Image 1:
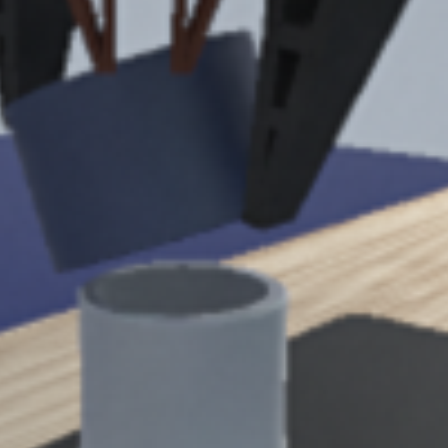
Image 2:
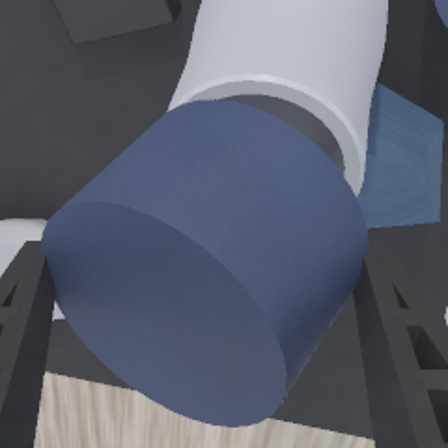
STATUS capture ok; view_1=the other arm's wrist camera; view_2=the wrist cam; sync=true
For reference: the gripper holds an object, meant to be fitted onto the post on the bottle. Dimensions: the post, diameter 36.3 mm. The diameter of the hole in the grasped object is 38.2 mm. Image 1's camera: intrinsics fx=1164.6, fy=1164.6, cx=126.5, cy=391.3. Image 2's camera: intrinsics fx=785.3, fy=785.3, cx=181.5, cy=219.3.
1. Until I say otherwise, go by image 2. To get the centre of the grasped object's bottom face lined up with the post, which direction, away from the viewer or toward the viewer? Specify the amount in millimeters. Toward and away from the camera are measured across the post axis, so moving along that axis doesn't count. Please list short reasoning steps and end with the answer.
Image 2: leading end at (248, 211), post at (257, 167)
Image 1: leading end at (175, 235), post at (182, 288)
Let g be the gap along the axis, d the offset away from image 2's camera, and s the offset to the right in image 2
s ≈ 0.2 mm
In image 2 it looks 7.5 mm out along the axis: 0.63 g + 0.78 d = 7.5
In image 1 it looks 8.8 mm out along the axis: 0.96 g - 0.2 d - 0.2 s = 8.8
Solving: g = 9.6 mm, d = 1.9 mm
Answer: Toward, 1.9 mm
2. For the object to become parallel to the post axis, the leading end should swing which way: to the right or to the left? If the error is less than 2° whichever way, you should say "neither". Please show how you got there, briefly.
Leading end at (248, 211)
20 mm back along its center line: (183, 288)
If it were straight, that would be at (227, 300)
The difference has a component of 45.8 px to the left
At about 6.71 px/mm, that's 45.8 / 6.71 = 6.8 mm
Its back end leans asin(6.8 / 20) = 20° that way, so its leading end points to the right
Answer: Left
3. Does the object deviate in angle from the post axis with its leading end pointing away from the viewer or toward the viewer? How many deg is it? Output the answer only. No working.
Toward, 4°
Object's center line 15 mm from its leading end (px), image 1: (149, 148)
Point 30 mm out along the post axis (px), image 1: (182, 111)
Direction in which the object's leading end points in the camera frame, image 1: [0.29, 0.94, 0.15]
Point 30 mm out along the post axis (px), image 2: (227, 293)
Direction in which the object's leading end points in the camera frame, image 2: [0.54, -0.58, 0.61]
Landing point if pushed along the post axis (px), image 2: (256, 175)
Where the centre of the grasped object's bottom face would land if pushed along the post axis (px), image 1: (175, 291)
